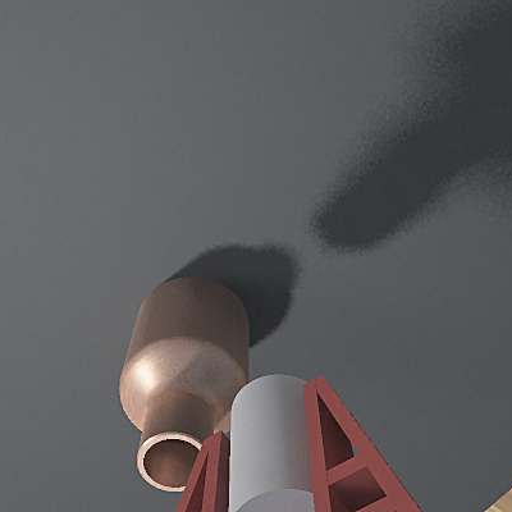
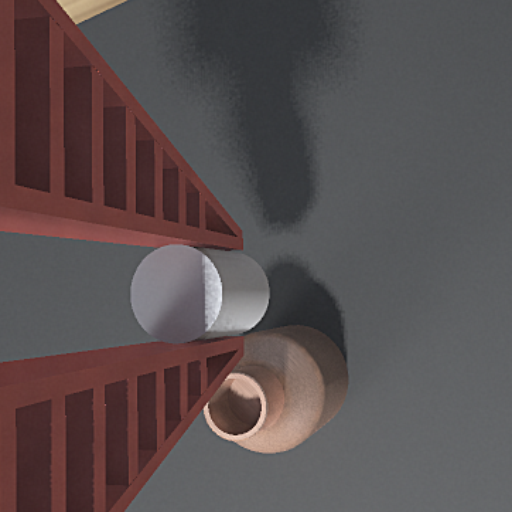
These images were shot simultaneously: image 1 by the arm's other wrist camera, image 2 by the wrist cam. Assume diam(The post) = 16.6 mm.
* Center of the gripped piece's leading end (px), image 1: (277, 412)
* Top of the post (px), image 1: (174, 463)
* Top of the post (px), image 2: (234, 406)
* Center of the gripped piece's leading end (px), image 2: (230, 293)
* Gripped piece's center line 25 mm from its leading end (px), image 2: (182, 293)
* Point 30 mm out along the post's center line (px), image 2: (176, 433)
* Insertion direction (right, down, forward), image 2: [0.20, 0.01, 0.98]
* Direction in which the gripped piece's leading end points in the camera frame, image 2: [0.20, 0.02, 0.98]
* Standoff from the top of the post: 1.5 mm
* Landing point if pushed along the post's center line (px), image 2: (232, 293)
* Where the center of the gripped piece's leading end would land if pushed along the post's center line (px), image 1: (277, 407)

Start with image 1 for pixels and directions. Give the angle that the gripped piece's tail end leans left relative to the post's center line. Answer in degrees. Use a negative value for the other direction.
-0.4

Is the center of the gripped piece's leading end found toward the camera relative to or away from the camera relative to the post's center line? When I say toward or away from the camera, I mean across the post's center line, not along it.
Toward

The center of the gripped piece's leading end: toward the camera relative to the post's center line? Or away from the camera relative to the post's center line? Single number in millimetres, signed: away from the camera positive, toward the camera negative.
-16.2

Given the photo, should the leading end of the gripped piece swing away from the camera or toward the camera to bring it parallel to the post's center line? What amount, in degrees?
Toward, 0.3°

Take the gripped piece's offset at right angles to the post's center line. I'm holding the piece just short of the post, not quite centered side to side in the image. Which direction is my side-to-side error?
Rightward.

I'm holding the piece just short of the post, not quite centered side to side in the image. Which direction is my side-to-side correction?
Leftward.
